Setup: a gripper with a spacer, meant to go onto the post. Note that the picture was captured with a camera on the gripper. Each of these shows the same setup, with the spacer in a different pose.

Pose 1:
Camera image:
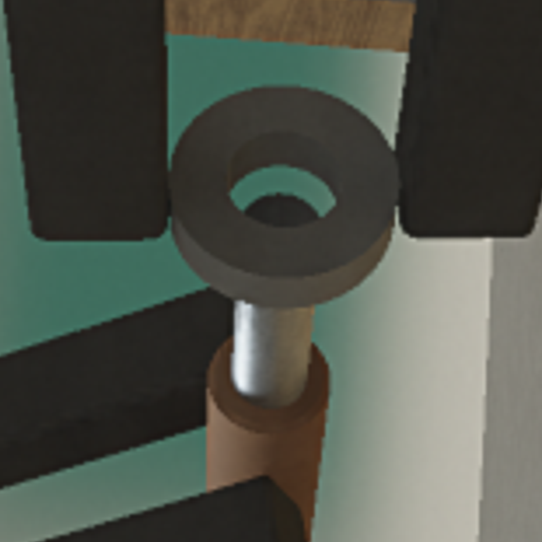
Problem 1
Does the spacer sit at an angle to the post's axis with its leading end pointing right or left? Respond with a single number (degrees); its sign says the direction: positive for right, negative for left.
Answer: 0
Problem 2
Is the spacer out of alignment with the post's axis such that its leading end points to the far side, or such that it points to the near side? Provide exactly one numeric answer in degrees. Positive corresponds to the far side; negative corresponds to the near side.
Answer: 0

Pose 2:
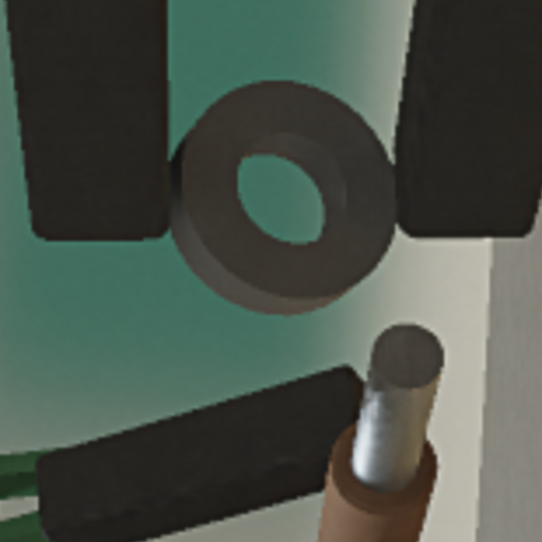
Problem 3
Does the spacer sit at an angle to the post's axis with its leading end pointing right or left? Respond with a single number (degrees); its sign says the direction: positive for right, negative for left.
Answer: -19
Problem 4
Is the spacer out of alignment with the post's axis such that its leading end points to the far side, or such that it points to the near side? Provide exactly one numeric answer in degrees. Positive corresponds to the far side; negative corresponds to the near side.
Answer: 8

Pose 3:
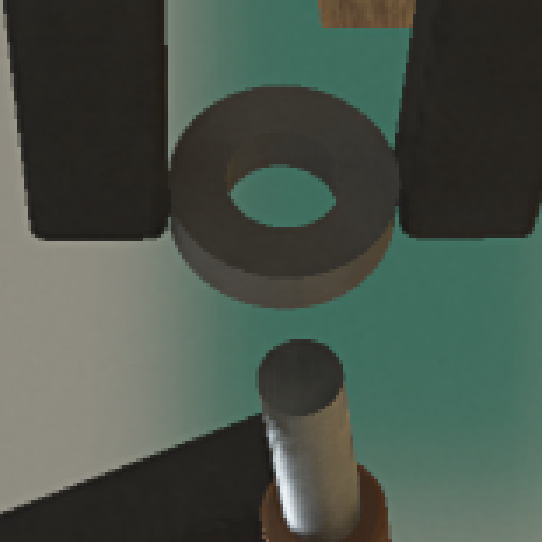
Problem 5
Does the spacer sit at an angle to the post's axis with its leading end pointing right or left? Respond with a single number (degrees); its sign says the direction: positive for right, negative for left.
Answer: -7

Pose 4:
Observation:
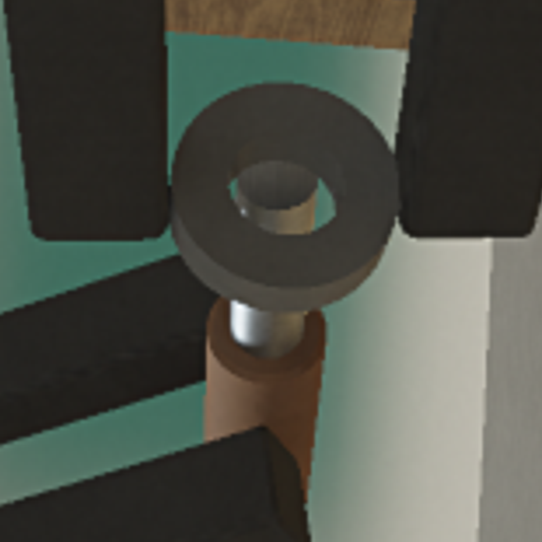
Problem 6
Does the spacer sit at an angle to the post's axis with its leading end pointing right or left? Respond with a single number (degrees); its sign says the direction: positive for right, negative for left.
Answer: -5
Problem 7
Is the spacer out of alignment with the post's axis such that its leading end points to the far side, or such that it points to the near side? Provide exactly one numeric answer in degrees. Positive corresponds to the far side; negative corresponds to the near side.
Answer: 6

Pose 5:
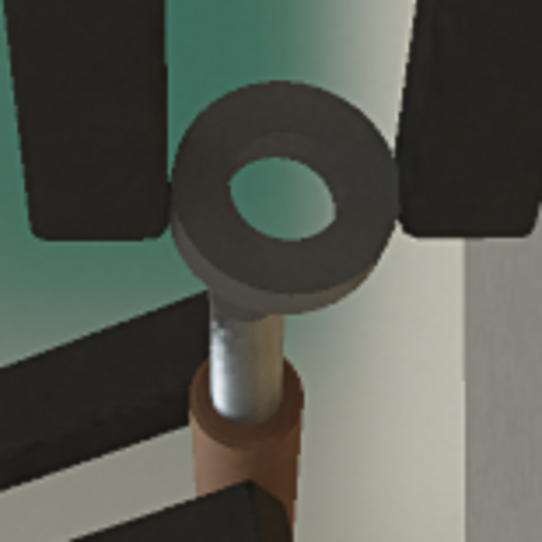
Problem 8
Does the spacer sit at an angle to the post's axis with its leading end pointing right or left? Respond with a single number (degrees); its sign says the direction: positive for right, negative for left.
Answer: -7
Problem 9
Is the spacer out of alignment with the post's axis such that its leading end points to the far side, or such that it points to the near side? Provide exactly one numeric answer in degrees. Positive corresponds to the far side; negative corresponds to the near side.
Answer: 5
